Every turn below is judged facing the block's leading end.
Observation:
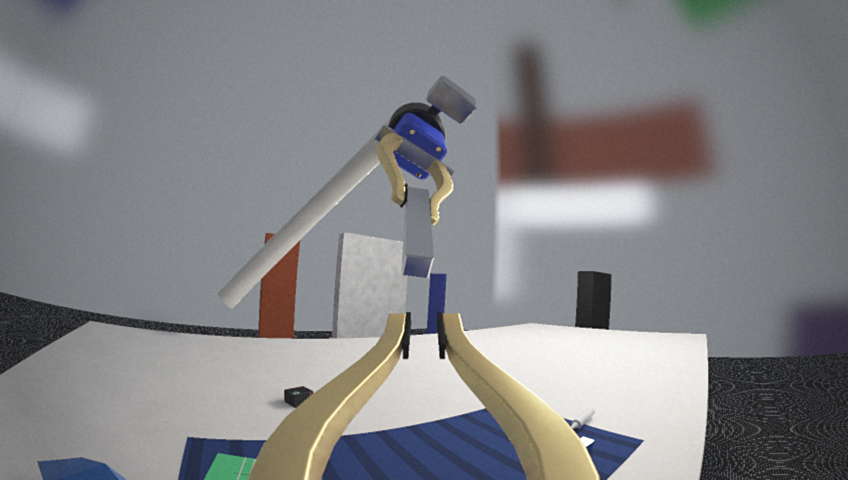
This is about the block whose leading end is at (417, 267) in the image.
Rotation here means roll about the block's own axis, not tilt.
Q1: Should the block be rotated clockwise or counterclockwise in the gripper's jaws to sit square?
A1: clockwise
